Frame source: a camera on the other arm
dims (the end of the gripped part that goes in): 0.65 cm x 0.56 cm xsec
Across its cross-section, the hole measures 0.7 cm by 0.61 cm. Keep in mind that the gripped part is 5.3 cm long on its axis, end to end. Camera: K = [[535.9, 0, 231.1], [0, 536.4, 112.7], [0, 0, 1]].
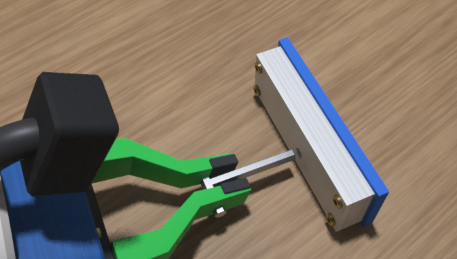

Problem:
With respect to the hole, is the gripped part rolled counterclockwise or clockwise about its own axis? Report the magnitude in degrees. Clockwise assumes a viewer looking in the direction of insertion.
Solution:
Unclear from this view: somewhere between 6 degrees clockwise and 33 degrees counterclockwise. I'd look again from closer, or from another side.

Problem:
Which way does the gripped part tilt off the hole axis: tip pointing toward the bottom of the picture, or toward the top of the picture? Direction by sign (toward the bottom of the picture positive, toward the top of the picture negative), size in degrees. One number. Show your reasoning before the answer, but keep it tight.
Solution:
Tip at (293, 154)
50 mm back along its center line: (207, 185)
If it were straight, that would be at (207, 187)
The difference has a component of 2.0 px toward the top of the picture
At about 1.93 px/mm, that's 2.0 / 1.93 = 1.0 mm
Its tail end leans asin(1.0 / 50) = 1° that way, so its tip points toward the bottom of the picture
Final answer: 1

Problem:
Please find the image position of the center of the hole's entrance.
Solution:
(299, 153)

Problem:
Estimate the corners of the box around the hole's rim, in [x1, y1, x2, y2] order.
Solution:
[296, 147, 302, 158]

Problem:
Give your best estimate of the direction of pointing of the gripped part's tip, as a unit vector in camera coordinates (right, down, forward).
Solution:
[0.92, -0.30, 0.25]

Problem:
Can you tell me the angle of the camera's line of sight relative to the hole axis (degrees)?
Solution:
72 degrees

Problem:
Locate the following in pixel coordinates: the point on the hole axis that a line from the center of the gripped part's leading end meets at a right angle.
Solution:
(293, 155)

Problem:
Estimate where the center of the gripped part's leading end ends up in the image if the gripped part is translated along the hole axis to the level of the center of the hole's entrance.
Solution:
(299, 152)
